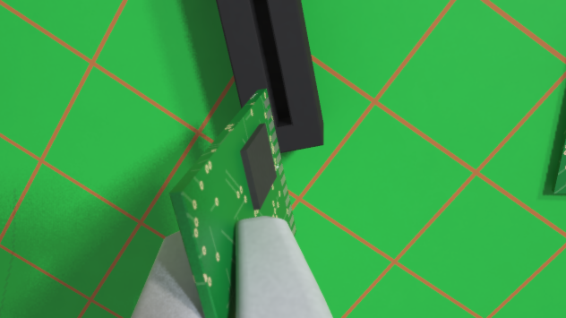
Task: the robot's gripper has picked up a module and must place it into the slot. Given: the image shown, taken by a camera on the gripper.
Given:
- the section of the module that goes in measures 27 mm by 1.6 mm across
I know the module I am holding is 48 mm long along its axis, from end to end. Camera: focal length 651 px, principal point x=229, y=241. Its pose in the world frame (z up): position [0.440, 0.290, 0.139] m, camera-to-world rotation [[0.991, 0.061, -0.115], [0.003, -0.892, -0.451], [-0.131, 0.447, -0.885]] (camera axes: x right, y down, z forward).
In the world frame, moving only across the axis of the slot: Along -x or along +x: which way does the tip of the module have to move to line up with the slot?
-x
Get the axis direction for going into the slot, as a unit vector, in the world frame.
[0.00, 0.00, -1.00]
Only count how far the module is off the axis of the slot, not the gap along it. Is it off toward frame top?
No
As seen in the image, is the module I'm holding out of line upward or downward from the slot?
downward
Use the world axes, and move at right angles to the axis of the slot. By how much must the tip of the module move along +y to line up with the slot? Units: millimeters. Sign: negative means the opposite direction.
+17
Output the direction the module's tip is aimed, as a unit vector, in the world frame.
[0.11, 0.00, -0.99]
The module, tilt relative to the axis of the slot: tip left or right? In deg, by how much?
right, 6°
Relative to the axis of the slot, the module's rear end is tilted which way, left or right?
left
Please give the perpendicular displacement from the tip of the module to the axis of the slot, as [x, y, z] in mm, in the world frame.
[-3.2, 16.6, 0.0]
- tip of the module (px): x=278, y=163
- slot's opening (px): x=268, y=53
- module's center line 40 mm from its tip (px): x=222, y=269
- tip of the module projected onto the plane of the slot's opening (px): x=282, y=140
